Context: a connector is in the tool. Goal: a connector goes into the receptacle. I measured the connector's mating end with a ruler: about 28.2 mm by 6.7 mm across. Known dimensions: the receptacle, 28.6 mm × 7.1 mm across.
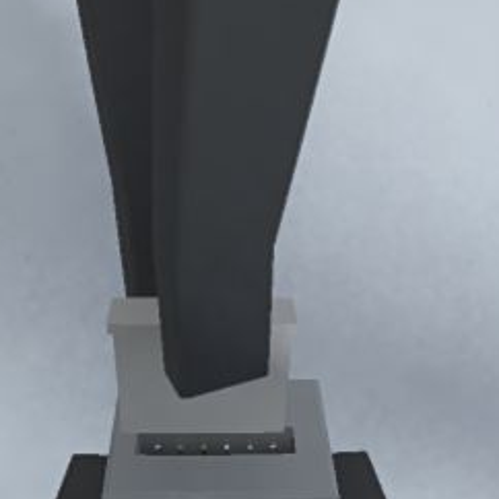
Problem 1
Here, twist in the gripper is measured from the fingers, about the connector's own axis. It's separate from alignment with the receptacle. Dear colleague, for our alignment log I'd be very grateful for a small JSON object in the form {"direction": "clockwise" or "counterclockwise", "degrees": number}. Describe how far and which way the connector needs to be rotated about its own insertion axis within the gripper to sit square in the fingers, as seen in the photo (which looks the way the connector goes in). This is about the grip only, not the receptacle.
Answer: {"direction": "counterclockwise", "degrees": 21}
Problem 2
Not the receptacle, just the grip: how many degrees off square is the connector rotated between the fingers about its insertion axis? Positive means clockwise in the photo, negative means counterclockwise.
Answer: 21°
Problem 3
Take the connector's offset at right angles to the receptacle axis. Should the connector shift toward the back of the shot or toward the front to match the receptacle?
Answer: Toward the front
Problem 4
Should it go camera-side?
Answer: Yes.
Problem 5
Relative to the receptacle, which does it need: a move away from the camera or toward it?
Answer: toward
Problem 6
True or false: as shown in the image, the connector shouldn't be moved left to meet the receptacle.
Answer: True
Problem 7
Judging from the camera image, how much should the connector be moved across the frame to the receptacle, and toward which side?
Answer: 2.1 mm toward the right
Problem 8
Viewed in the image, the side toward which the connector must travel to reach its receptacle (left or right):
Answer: Right
